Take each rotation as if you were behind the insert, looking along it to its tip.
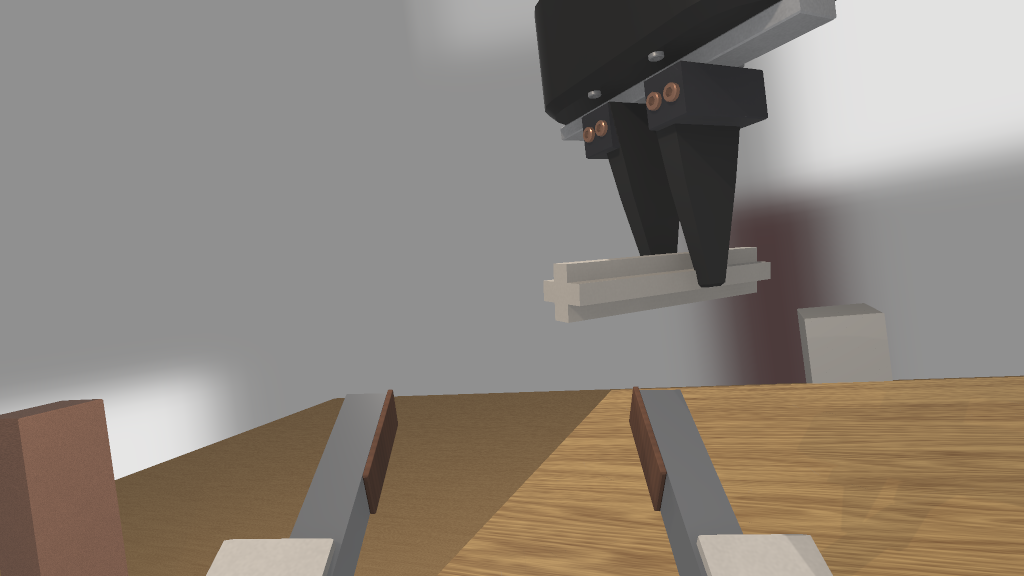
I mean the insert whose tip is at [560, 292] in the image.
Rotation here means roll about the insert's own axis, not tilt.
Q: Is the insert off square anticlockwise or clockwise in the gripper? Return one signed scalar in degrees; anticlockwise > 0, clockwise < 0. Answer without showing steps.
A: 7

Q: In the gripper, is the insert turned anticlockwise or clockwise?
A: Anticlockwise
